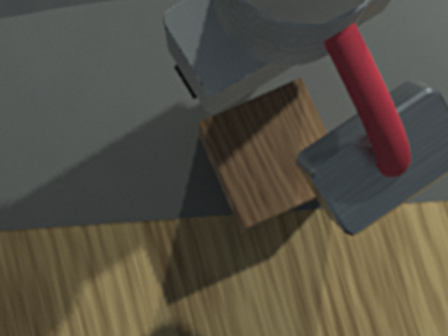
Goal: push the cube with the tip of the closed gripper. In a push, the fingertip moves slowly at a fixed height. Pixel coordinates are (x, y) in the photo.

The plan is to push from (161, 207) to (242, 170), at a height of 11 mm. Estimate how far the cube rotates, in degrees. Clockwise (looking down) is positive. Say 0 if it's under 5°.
0
